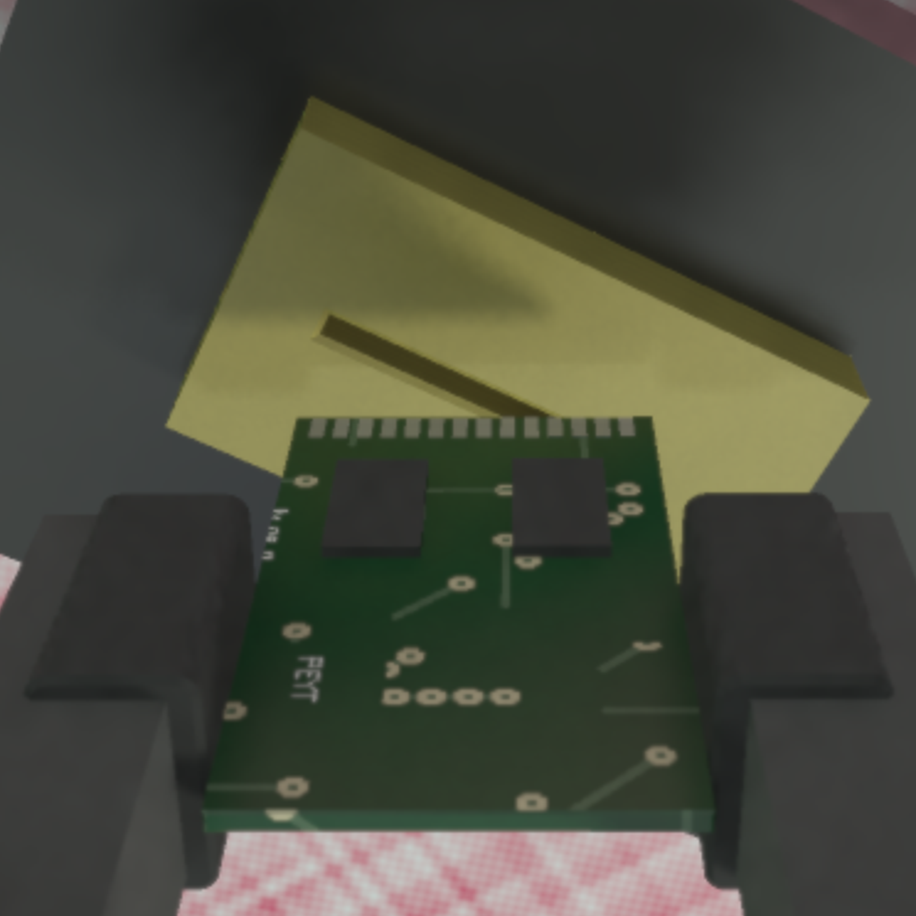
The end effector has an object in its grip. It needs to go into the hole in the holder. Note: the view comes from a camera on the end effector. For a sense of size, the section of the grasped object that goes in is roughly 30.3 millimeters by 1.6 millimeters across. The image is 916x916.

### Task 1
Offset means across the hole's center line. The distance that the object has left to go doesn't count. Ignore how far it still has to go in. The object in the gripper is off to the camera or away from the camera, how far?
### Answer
To the camera, 2.2 mm.
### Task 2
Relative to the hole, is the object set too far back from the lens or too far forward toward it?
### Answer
Too far forward toward the lens, 2.2 mm.
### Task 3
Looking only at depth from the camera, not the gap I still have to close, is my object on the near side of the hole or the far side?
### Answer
It's on the near side.
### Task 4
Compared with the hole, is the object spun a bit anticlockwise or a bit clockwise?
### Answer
anticlockwise
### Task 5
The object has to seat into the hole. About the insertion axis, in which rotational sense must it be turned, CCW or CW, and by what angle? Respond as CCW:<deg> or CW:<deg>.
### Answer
CW:27
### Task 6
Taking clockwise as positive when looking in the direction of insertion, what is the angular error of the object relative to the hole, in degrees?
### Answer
-27°
